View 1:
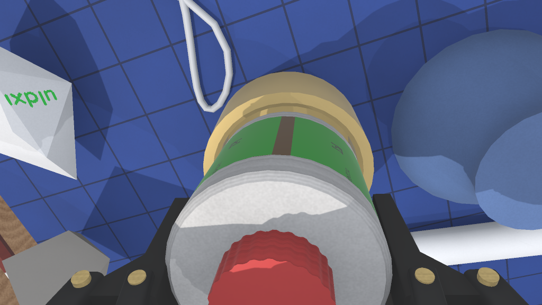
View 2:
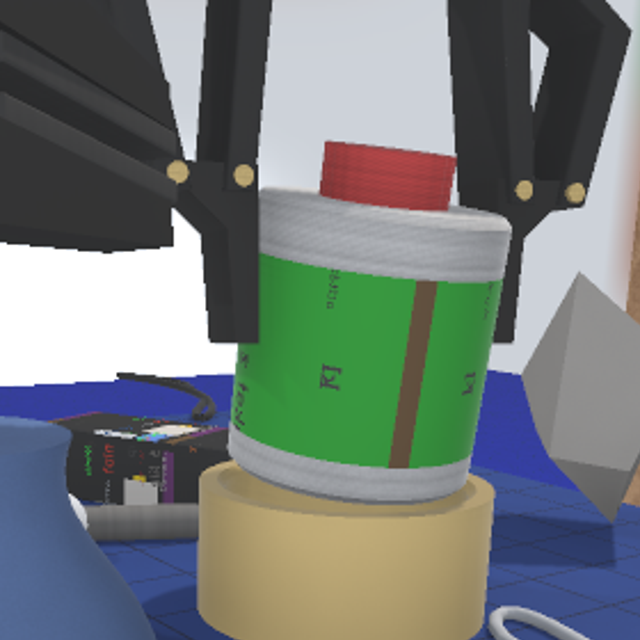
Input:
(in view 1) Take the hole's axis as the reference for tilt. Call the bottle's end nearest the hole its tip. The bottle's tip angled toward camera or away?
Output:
away
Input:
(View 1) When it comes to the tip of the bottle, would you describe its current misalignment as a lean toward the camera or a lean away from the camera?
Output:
Away
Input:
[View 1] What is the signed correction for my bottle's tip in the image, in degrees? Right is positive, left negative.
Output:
-3°
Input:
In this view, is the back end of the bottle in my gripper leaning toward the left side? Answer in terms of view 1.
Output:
Yes
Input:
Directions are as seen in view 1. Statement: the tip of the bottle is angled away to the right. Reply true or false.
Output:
true
